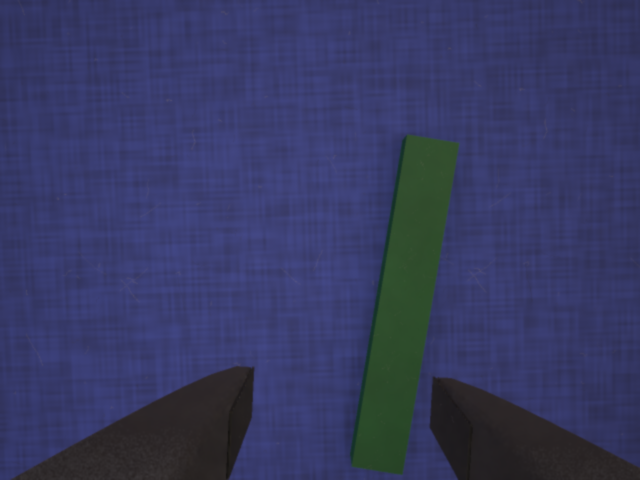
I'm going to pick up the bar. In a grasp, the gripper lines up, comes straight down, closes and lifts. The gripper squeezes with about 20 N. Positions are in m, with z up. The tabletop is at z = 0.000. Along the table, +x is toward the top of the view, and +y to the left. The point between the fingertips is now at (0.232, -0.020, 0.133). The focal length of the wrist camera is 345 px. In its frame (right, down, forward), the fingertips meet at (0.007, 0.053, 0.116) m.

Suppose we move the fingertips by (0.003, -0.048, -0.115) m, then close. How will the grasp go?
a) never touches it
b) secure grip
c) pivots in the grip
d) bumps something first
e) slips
a

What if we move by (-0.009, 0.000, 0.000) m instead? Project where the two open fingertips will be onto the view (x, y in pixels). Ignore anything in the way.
(253, 419) and (430, 429)

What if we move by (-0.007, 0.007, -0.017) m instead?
(245, 387) and (399, 396)

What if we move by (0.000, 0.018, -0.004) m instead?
(203, 386) and (375, 395)
